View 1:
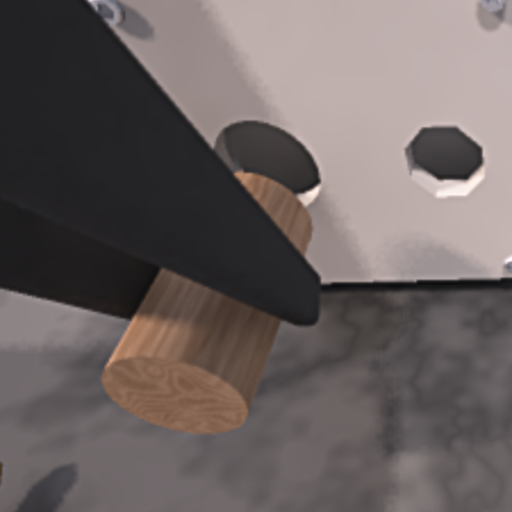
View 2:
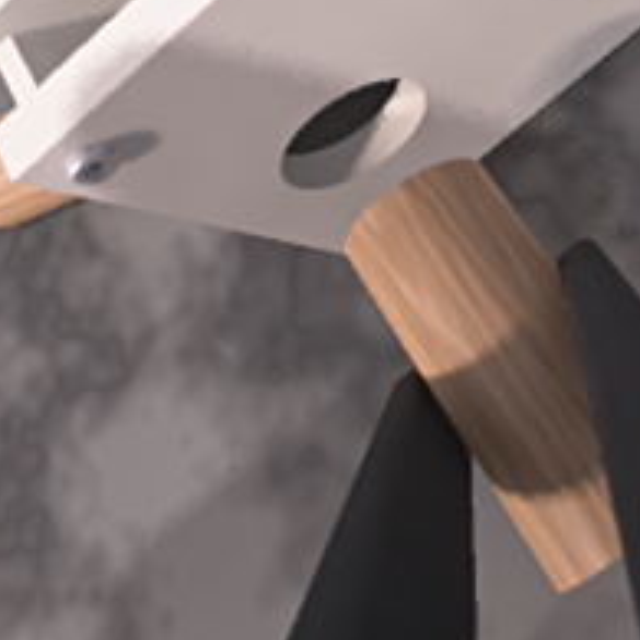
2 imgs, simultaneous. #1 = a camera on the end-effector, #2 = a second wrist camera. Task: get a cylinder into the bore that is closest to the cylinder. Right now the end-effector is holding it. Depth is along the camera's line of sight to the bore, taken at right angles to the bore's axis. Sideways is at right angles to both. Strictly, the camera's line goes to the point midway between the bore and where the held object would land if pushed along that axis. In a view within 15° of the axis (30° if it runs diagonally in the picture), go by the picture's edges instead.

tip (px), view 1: (260, 217)
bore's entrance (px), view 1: (268, 168)
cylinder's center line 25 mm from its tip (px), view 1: (225, 293)
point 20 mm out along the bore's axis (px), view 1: (243, 221)
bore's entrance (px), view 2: (355, 136)
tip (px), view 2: (415, 210)
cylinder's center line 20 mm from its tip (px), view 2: (493, 325)
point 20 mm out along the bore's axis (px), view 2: (429, 245)
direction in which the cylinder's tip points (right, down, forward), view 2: [-0.55, -0.76, 0.35]
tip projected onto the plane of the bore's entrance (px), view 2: (369, 142)
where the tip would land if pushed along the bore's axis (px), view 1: (275, 183)

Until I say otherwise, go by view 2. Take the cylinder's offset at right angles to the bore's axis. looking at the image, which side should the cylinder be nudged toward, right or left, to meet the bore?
left

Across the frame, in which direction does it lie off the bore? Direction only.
right

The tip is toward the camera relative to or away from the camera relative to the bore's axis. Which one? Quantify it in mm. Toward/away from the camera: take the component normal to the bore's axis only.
3.7 mm away

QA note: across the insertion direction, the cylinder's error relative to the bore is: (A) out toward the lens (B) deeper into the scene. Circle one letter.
B
